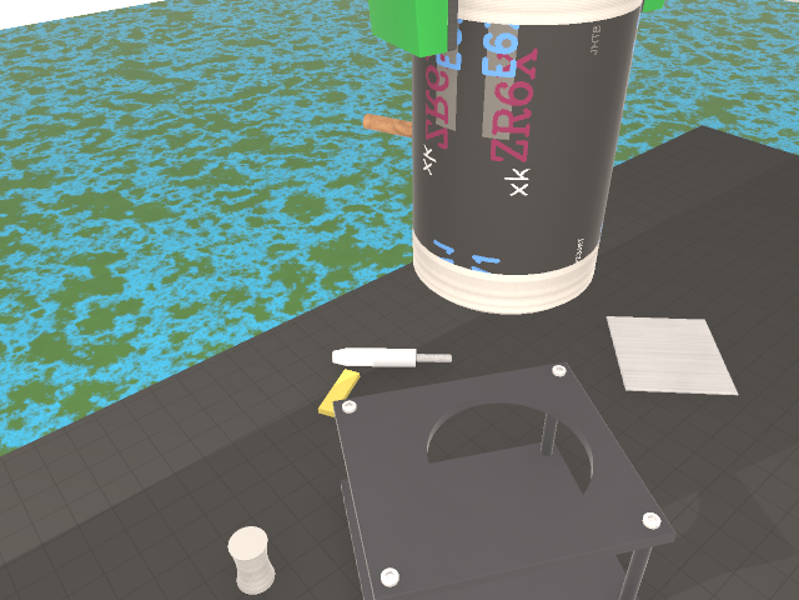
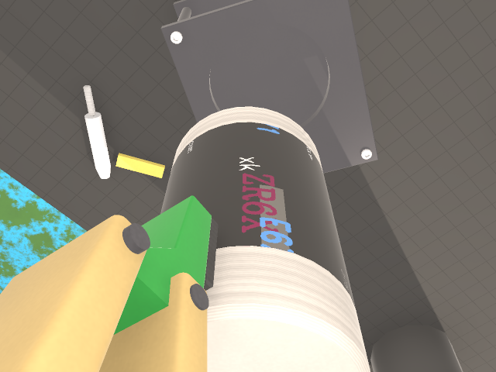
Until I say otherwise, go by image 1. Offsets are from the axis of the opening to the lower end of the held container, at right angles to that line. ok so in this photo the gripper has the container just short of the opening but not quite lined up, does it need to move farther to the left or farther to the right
farther to the right
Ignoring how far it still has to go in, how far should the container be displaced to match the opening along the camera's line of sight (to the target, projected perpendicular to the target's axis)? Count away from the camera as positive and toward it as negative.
-10 mm
